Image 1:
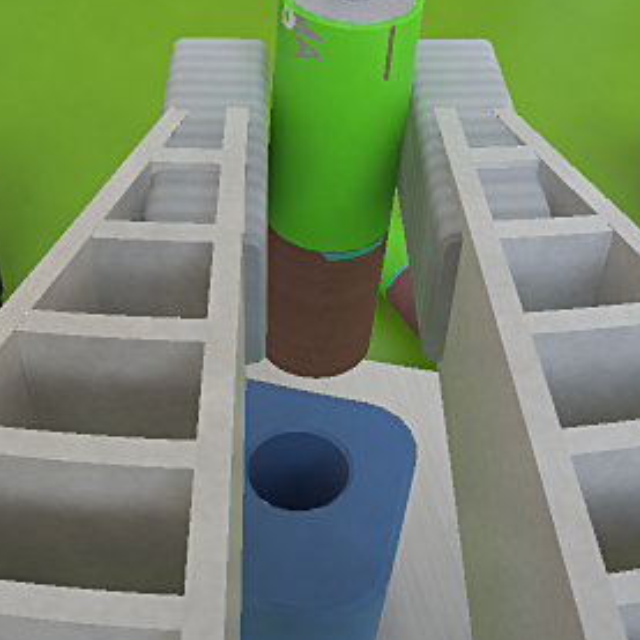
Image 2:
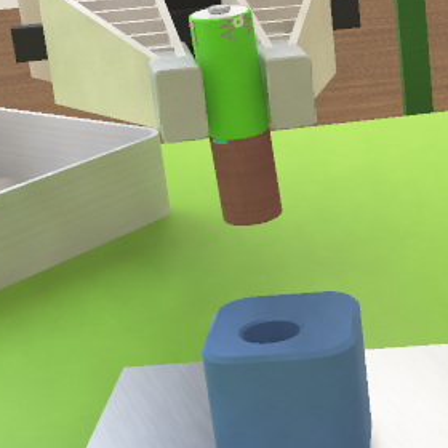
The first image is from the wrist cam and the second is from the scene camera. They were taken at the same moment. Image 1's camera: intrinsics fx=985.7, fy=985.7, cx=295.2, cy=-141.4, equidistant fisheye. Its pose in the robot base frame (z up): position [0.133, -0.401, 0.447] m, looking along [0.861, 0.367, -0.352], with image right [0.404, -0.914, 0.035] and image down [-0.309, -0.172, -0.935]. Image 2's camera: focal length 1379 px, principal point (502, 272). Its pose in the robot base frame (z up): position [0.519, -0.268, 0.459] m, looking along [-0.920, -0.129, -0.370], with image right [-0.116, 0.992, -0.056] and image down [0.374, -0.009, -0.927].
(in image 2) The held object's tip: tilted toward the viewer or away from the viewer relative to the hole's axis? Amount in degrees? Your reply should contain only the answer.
Away, 1°

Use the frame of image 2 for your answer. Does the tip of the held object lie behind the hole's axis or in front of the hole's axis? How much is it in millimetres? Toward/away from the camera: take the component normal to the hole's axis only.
0 mm

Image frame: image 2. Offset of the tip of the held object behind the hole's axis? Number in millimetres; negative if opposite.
0

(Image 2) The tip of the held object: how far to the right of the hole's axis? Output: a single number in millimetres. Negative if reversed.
-1

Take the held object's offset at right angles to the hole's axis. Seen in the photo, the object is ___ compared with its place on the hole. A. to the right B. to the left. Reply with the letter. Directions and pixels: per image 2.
B

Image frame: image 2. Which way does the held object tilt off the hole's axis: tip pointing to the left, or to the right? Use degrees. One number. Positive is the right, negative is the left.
2

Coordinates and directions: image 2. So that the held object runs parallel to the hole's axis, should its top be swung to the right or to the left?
Right
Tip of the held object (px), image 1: (312, 338)
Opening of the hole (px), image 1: (298, 467)
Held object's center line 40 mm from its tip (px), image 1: (342, 75)
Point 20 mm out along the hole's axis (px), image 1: (303, 386)
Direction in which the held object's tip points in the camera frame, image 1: [-0.07, 0.94, 0.34]
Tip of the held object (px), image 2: (253, 216)
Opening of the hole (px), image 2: (270, 329)
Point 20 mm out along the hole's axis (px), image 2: (261, 255)
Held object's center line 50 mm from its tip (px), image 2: (219, 12)
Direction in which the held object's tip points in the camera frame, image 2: [0.08, 0.92, 0.39]
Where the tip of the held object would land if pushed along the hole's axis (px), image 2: (267, 330)
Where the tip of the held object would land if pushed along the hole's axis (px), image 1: (303, 469)

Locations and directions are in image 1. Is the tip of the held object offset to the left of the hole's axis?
No
